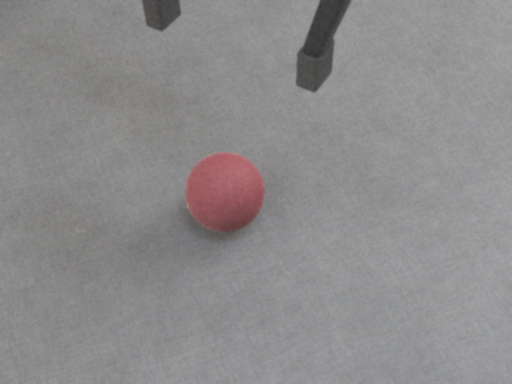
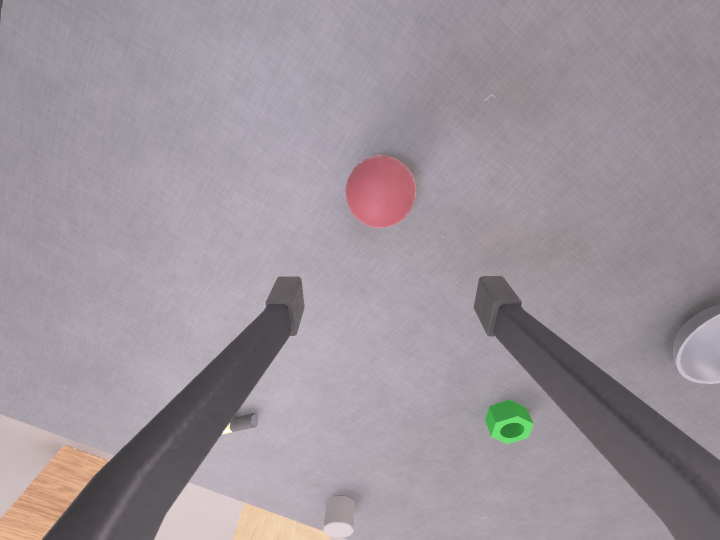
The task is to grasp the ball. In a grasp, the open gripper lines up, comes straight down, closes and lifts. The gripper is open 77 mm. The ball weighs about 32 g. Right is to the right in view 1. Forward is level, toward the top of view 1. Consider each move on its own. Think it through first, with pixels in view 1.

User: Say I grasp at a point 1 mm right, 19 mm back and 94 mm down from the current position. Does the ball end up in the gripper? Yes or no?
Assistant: Open fingertips: (191, 169) and (302, 222)
Their height above the table: 22 mm
Way in: clear.
The fingers overlap it by 25 mm from their tips.
Width at the pads: 46 mm
Once gripped, the pads press on it head-on.
Weight: about 32 g
Center of mass: (224, 192), 5 mm horizontally from the middle of where it's gripped
The pads can hold that.
Answer: Yes

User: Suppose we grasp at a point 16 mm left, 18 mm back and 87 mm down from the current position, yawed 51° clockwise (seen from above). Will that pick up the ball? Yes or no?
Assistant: Open fingertips: (207, 138) and (219, 241)
Their height above the table: 29 mm
Way in: clear.
The fingers overlap it by 18 mm from their tips.
Width at the pads: 44 mm
Once gripped, the pads press on it about 10° from head-on.
Weight: about 32 g
Center of mass: (224, 192), 6 mm horizontally from the middle of where it's gripped
The pads can hold that.
Answer: Yes
